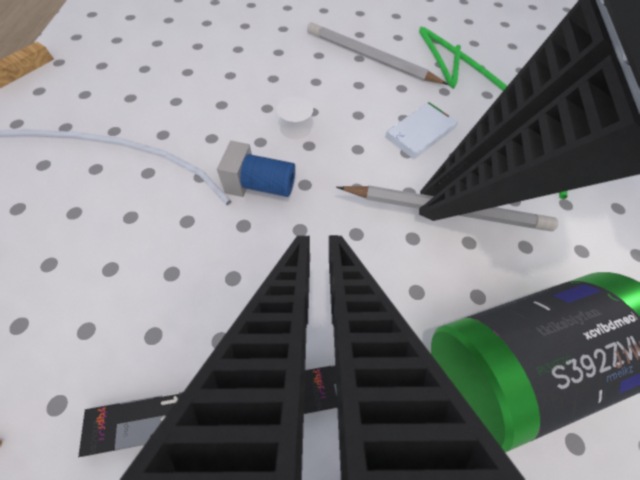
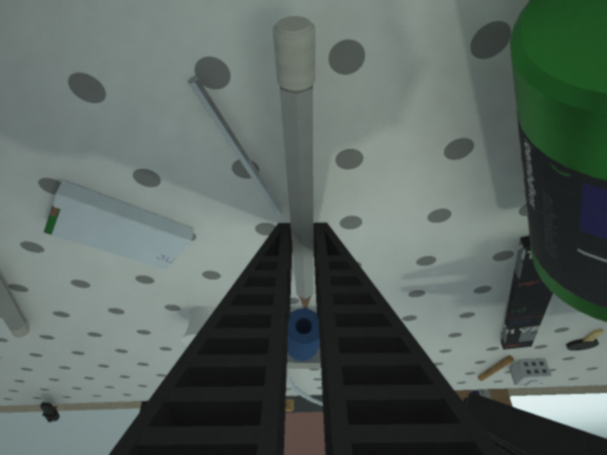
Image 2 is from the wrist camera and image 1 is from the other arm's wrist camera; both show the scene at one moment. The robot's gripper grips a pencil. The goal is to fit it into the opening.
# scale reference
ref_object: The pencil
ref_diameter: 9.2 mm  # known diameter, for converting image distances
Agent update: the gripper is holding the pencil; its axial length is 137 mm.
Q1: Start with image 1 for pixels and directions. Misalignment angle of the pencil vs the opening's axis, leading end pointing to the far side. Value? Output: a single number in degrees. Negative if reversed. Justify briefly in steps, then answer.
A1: If it were straight, the pencil would be seen about 87° from end-on
It's seen about 90° from end-on
Its back end leans 90 - 87 = 3° to the far side, so its leading end points to the near side
Final answer: -3
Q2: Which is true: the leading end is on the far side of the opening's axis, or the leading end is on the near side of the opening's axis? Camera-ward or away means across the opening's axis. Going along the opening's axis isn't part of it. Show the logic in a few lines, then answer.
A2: Image 1: leading end at (335, 187), opening at (291, 180)
Image 2: leading end at (305, 308), opening at (303, 325)
Let g be the gap along the axis, d the offset away from image 1's camera, and s the offset downward in image 1
s ≈ -1.4 mm
In image 1 it looks 28.0 mm out along the axis: 0.98 g + 0.19 d = 28.0
In image 2 it looks 0.2 mm across the axis (right is positive): -0.68 d + 0.73 s = 0.2
Solving: g = 28.9 mm, d = -1.8 mm
Final answer: Near side
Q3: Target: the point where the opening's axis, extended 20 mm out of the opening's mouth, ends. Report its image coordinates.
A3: (322, 186)
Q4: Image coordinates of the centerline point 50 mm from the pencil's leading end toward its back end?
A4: (414, 200)
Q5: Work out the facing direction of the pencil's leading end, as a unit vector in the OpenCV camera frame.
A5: [-0.98, -0.17, 0.02]
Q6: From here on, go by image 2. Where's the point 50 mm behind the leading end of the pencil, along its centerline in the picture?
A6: (303, 253)
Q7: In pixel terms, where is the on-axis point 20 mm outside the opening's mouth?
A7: (305, 311)
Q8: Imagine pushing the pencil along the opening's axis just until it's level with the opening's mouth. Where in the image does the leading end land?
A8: (303, 329)
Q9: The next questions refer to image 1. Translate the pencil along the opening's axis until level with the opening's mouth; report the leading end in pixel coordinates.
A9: (291, 178)
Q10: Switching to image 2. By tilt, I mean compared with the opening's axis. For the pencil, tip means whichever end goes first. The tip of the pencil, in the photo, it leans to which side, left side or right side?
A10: right
